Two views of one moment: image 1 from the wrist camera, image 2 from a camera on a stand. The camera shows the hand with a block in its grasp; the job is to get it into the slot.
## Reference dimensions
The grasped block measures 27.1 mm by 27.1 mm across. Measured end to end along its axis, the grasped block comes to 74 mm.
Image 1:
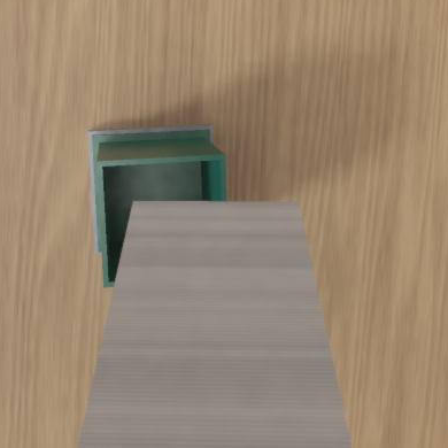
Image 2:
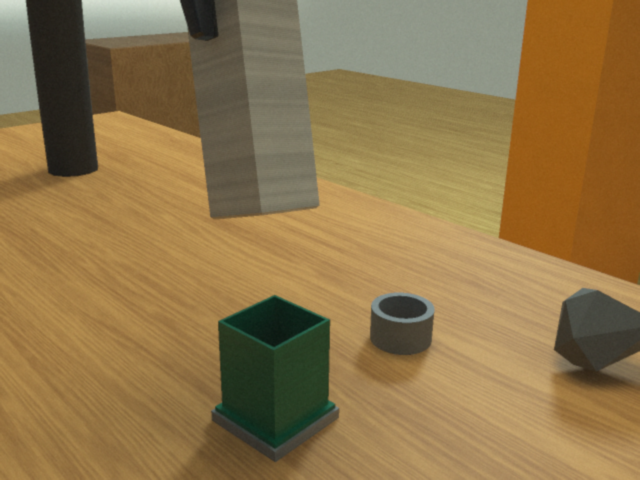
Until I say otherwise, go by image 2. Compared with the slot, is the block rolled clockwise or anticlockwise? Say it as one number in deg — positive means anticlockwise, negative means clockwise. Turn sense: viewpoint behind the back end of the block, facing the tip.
-1
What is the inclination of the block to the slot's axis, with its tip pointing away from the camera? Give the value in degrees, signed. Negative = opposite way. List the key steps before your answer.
If it were straight, the block would be seen about 70° from end-on
It's seen about 89° from end-on
Its back end leans 89 - 70 = 19° further from the camera, so its tip points nearer to the camera
=> -19
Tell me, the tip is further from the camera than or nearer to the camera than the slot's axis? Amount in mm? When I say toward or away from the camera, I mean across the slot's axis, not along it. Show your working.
Image 2: tip at (265, 214), slot at (274, 320)
Image 1: tip at (215, 267), slot at (164, 221)
Let g be the gap along the axis, d the offset away from image 2's camera, and s the offset to the right in image 2
s ≈ -2.6 mm
In image 2 it looks 36.8 mm out along the axis: 0.87 g + 0.49 d = 36.8
In image 1 it looks 5.7 mm across the axis (right is positive): -0.87 d - 0.5 s = 5.7
Solving: g = 45.1 mm, d = -5.1 mm
=> 5.1 mm nearer
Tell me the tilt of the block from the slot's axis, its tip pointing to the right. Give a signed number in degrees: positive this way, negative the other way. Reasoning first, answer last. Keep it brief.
Tip at (265, 214)
50 mm back along its center line: (248, 69)
If it were straight, that would be at (262, 67)
The difference has a component of 14.8 px to the left
At about 3.03 px/mm, that's 14.8 / 3.03 = 4.9 mm
Its back end leans asin(4.9 / 50) = 6° that way, so its tip points to the right
=> 6
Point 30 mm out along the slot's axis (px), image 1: (176, 256)
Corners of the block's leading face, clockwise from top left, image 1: (139, 202), (292, 204), (285, 326), (145, 324)
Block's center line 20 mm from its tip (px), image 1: (214, 346)
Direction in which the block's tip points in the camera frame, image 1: [0.03, -0.41, 0.91]
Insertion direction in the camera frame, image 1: [-0.12, -0.11, 0.99]
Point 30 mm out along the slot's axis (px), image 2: (273, 247)
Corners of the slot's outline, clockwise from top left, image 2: (222, 321), (274, 296), (325, 319), (273, 347)
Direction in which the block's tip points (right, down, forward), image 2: [0.11, 0.99, 0.07]
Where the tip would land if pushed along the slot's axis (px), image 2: (267, 327)
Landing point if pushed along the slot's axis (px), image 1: (186, 211)
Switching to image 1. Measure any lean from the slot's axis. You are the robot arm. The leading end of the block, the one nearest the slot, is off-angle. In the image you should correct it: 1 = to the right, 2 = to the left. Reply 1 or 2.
2
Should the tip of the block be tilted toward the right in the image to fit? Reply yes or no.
no
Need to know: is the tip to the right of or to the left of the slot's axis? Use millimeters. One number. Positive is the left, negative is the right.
-5.3
